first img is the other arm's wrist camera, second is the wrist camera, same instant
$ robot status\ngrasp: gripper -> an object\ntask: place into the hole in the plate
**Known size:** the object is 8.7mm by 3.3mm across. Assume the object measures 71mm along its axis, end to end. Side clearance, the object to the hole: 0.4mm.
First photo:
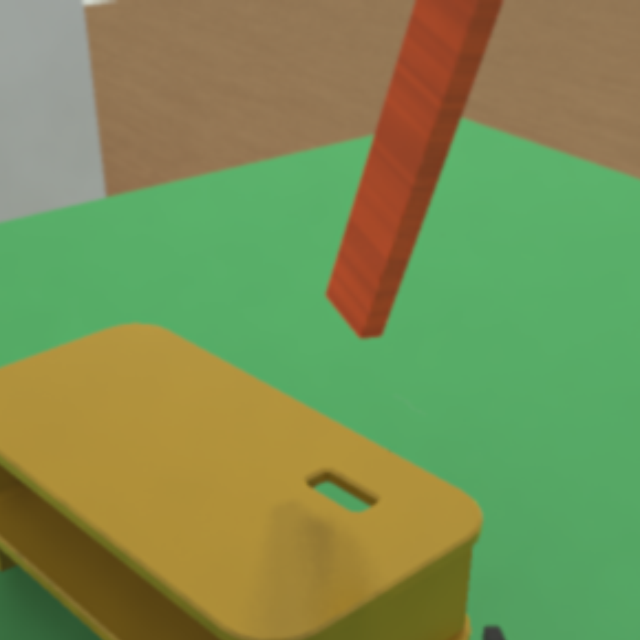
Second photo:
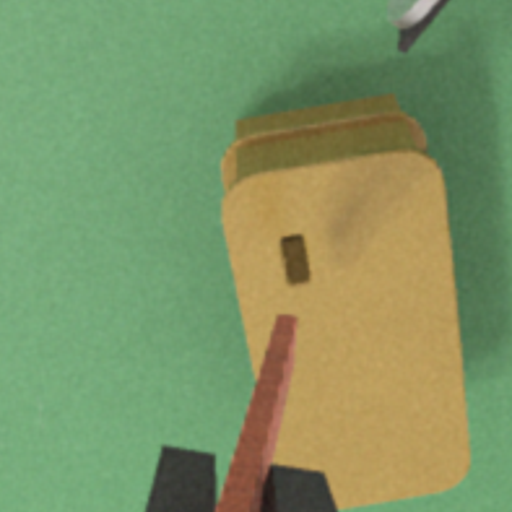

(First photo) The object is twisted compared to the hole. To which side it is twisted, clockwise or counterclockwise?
Clockwise
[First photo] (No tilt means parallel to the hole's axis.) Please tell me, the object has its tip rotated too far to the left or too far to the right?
Too far to the left.
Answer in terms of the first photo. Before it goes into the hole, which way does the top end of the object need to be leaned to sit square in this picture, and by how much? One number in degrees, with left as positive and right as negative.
15°
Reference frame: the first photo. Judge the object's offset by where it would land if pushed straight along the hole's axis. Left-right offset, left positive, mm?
-1.1 mm
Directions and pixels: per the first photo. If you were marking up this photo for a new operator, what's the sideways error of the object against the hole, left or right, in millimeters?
Right, 1.1 mm
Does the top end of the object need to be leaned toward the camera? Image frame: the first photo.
No
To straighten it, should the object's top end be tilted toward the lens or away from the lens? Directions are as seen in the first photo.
Away from the lens, 8 degrees.
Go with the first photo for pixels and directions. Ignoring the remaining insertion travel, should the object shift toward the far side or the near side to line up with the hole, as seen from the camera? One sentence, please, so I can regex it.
It should shift toward the near side.
